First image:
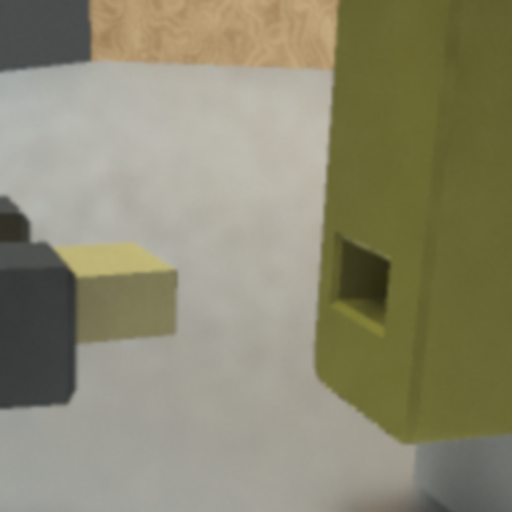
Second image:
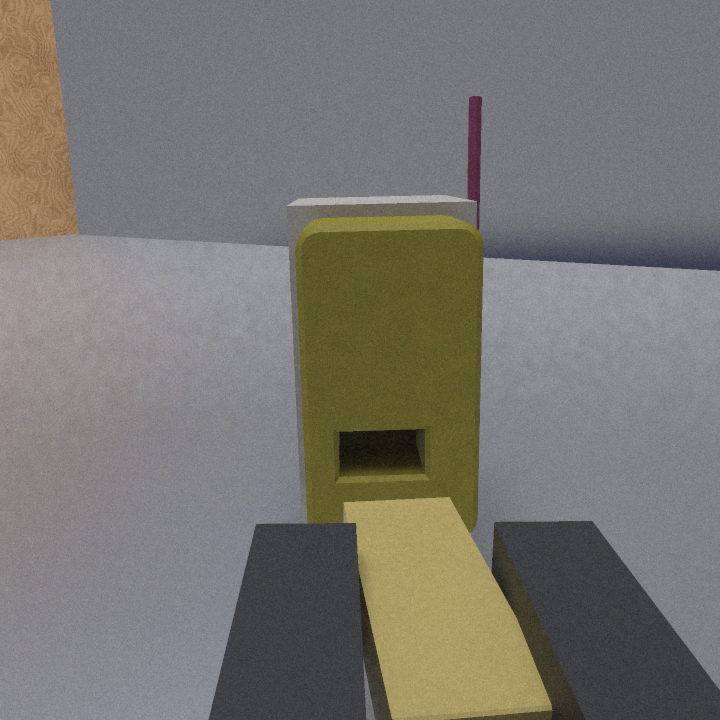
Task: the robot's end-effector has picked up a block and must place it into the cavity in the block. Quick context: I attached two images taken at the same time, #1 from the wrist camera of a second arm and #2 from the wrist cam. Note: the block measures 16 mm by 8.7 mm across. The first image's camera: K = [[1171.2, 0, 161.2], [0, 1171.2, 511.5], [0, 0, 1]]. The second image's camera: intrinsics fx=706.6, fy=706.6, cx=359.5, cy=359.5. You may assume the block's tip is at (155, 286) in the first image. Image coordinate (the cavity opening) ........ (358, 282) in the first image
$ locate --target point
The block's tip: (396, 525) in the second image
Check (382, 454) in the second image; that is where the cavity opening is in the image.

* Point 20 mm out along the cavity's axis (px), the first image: (225, 290)
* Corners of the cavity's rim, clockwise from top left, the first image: (337, 238), (387, 262), (381, 329), (332, 300)
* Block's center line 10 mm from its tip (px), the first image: (85, 292)
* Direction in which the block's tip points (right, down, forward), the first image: [0.93, -0.14, 0.34]
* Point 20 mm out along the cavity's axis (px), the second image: (389, 501)
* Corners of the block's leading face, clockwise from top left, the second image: (343, 501), (448, 496), (446, 548), (343, 554)
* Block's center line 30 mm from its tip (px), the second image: (442, 654)
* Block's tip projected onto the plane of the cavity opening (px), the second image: (383, 449)
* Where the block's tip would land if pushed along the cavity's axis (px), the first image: (359, 275)
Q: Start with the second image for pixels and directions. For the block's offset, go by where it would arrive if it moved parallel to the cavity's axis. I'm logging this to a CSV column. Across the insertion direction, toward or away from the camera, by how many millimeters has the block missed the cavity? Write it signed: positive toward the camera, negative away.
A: 1
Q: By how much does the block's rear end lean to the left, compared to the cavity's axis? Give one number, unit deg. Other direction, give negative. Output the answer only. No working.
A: -5
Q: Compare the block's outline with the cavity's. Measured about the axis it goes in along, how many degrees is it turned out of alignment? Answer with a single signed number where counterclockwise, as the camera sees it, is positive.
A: -2 degrees
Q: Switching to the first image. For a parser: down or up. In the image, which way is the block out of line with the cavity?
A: up
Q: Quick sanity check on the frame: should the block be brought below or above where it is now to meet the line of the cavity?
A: Below
